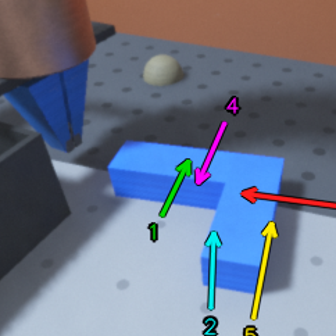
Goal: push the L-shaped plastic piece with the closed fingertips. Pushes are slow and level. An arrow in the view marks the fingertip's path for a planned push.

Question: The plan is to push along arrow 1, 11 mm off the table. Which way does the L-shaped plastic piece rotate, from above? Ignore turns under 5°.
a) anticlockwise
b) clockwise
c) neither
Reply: b
